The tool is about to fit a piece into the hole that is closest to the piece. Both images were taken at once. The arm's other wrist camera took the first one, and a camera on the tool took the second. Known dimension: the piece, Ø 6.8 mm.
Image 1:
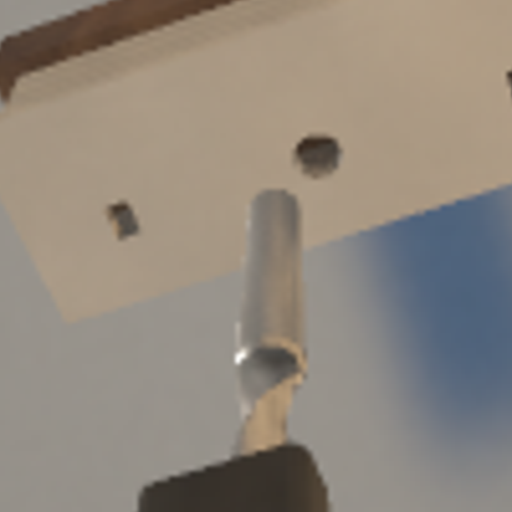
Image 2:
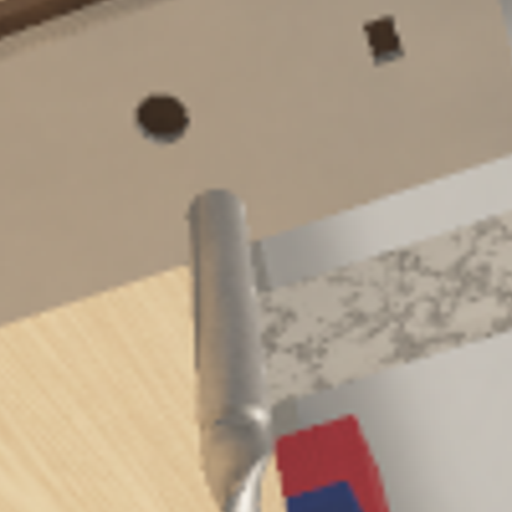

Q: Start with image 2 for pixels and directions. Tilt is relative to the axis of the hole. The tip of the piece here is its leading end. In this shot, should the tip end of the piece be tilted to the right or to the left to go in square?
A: It should be tilted to the right.
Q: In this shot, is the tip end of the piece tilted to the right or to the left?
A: It's tilted to the left.
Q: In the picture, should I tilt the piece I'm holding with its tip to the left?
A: No
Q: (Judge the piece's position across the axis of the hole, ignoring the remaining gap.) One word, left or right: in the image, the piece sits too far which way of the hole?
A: right
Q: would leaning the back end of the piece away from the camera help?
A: no
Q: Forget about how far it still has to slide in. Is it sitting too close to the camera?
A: No
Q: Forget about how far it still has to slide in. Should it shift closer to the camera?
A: Yes
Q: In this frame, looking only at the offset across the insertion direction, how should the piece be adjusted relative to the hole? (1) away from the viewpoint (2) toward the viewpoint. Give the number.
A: 2
